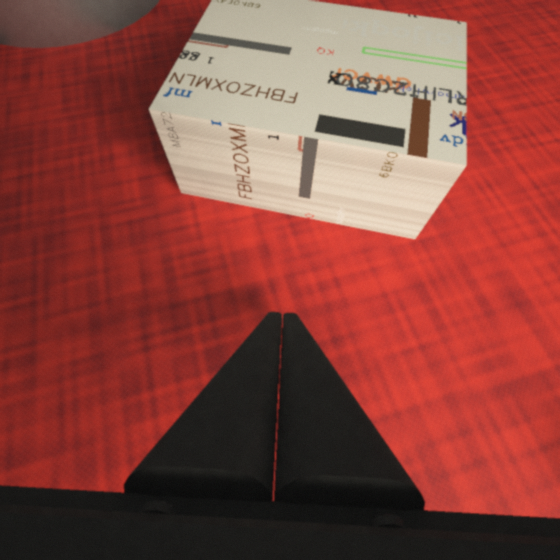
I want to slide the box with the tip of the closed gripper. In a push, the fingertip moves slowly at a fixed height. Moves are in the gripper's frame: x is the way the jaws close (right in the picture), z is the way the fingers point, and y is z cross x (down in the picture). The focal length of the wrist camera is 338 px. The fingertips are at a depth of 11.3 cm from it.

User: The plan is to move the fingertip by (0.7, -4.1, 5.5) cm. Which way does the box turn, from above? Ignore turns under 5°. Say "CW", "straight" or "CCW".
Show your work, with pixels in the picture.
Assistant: The push goes from (282, 320) to (307, 166).
In the picture, it goes mostly up.
The center of mass is at (316, 112). Projected to the push's height, it's at (312, 138).
The push's line passes through the center of mass.
Pushing up, through the center of mass, slides it with almost no turn.
Answer: straight
